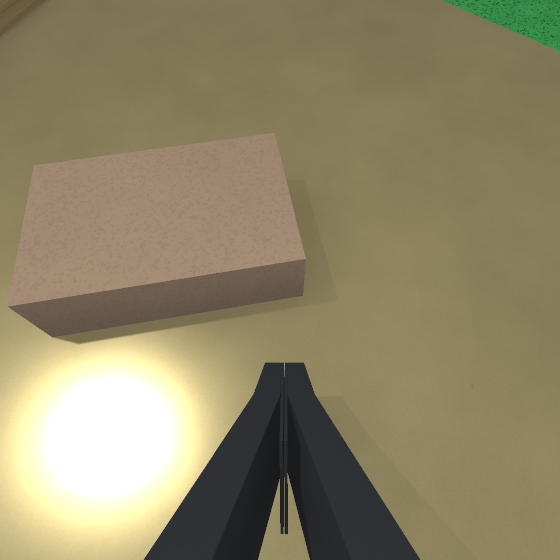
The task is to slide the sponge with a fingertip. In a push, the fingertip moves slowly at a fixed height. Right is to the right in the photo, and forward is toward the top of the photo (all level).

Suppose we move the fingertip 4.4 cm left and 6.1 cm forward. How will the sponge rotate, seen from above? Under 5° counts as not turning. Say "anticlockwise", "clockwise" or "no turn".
no turn

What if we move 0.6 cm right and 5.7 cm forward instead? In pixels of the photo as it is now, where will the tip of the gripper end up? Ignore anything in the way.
(299, 247)

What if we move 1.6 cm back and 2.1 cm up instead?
(284, 443)

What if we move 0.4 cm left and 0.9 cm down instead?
(273, 403)

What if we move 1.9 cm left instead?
(224, 397)
